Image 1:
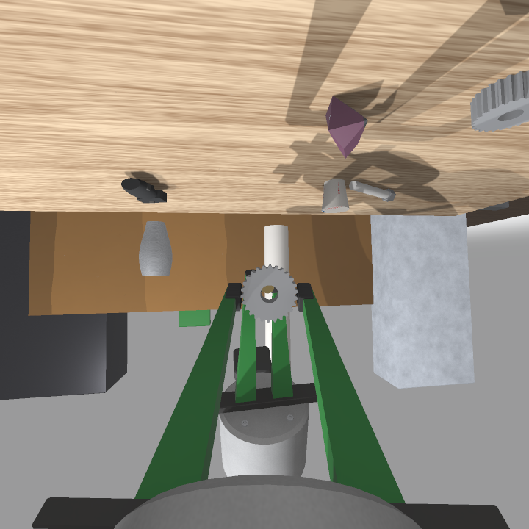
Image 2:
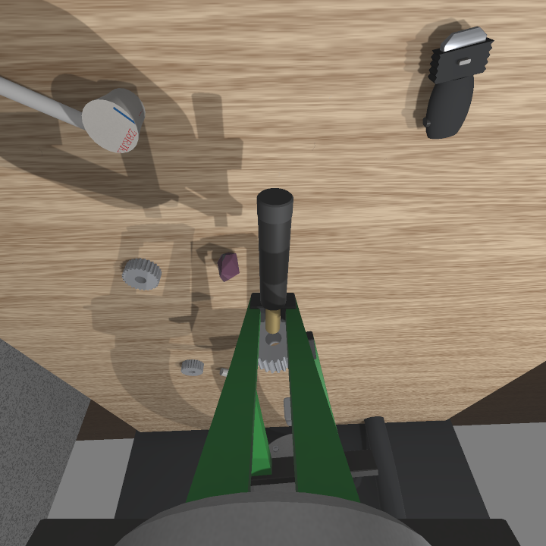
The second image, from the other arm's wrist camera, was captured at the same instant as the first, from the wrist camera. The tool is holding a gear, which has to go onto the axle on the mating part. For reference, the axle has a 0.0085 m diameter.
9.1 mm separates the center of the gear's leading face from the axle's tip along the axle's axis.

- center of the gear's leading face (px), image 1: (269, 291)
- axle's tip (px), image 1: (267, 286)
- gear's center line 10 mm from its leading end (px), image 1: (269, 293)
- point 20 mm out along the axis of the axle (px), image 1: (273, 290)
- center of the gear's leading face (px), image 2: (273, 338)
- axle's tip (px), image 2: (272, 327)
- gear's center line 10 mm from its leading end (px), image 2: (275, 347)
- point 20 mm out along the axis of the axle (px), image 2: (272, 345)
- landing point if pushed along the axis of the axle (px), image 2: (273, 329)
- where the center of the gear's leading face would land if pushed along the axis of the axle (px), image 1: (266, 289)

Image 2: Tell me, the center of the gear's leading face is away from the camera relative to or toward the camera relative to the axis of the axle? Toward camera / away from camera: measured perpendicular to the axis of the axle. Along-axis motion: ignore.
toward

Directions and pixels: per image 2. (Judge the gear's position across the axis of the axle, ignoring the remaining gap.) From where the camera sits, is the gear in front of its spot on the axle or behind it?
in front

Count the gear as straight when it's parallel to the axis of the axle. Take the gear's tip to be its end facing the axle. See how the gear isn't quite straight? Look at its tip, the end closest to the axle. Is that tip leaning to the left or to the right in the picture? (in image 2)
Left

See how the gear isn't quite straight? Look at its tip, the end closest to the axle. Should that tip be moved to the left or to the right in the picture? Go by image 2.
Right
